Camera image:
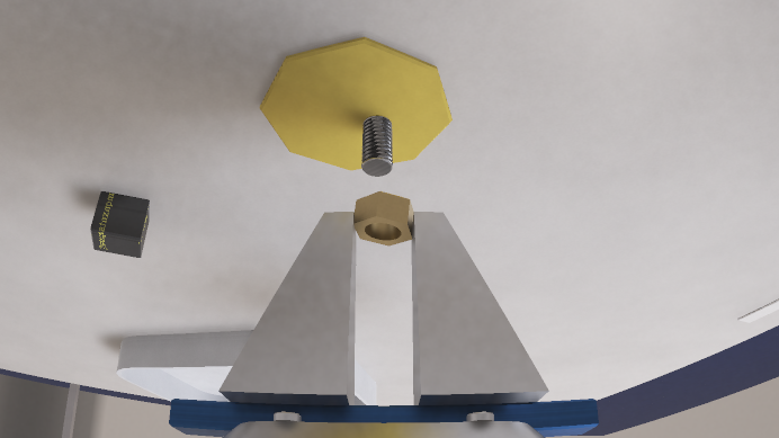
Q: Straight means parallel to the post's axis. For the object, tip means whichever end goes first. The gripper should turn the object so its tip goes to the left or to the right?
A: So the tip goes to the left.
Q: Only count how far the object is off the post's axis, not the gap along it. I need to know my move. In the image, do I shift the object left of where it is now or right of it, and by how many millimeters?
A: Left of it, 2.2 mm
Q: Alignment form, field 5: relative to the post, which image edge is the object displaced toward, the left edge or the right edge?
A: Right edge
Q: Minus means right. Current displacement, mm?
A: -2.2 mm
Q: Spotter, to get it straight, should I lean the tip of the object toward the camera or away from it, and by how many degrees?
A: Away from the camera, 3°
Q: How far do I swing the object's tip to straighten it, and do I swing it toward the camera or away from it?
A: 3°, away from the camera
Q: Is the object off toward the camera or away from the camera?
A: toward the camera
